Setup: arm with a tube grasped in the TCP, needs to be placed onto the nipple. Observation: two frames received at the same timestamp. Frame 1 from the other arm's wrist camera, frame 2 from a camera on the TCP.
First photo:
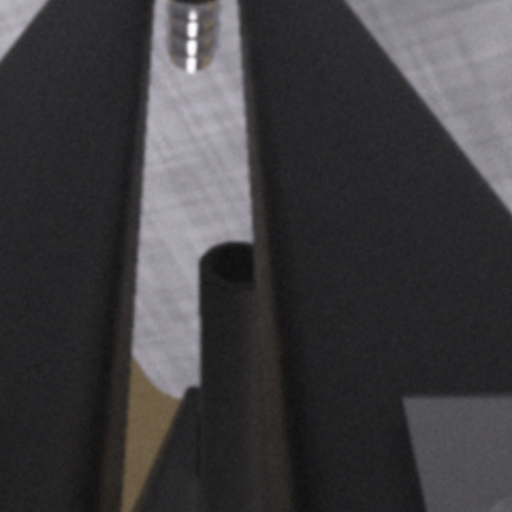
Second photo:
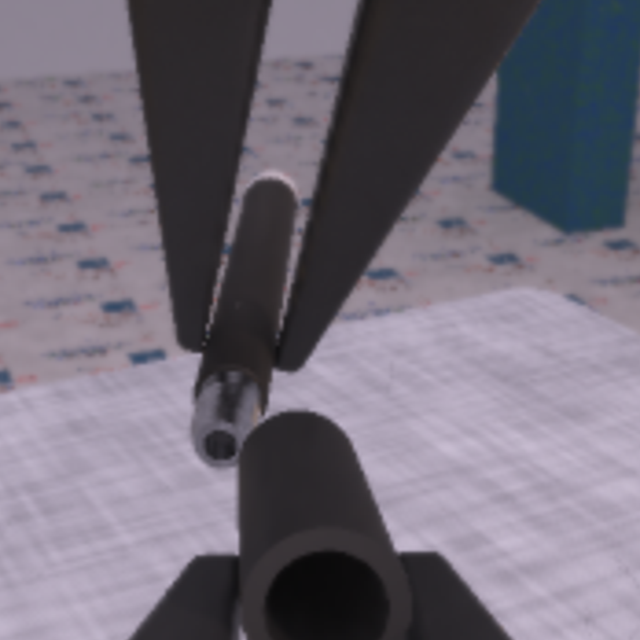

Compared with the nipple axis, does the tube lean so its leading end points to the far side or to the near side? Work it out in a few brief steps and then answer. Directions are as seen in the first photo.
Leading end at (238, 263)
30 mm back along its center line: (238, 419)
If it were straight, that would be at (229, 377)
The difference has a component of 46.0 px to the near side
At about 5.64 px/mm, that's 46.0 / 5.64 = 8.2 mm
Its rear end leans asin(8.2 / 30) = 16° that way, so its leading end points to the far side
=> Far side
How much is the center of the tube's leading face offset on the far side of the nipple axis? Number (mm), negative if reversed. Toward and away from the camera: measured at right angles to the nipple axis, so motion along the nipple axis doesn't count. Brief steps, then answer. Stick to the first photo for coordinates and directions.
The first photo: leading end at (238, 263), nipple at (191, 57)
The second photo: leading end at (297, 469), nipple at (220, 445)
Let g be the gap along the axis, d the offset away from the first photo's camera, and s the offset to the right in the first photo
s ≈ 9.6 mm
In the first photo it looks 33.8 mm out along the axis: 0.8 g - 0.6 d + 0.03 s = 33.8
In the second photo it looks 0.8 mm out along the axis: 0.48 g + 0.88 d - 0.05 s = 0.8
Solving: g = 30.5 mm, d = -15.2 mm
=> -15.2
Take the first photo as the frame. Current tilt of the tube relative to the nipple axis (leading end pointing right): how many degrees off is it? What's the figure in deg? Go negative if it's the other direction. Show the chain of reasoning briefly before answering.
Leading end at (238, 263)
30 mm back along its center line: (238, 419)
If it were straight, that would be at (229, 377)
The difference has a component of 9.0 px right
At about 5.55 px/mm, that's 9.0 / 5.55 = 1.6 mm
Its rear end leans asin(1.6 / 30) = 3° that way, so its leading end points left
=> -3
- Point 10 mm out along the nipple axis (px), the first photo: (190, 103)
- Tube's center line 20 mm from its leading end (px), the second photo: (307, 519)
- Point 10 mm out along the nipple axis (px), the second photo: (213, 481)
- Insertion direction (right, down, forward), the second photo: [0.04, -0.55, 0.84]
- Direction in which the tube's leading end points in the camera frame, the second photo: [-0.06, -0.31, 0.95]
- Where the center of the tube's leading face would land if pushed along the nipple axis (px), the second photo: (308, 355)
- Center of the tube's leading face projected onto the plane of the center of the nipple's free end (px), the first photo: (248, 122)
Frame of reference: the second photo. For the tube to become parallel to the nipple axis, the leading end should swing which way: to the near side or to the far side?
Near side
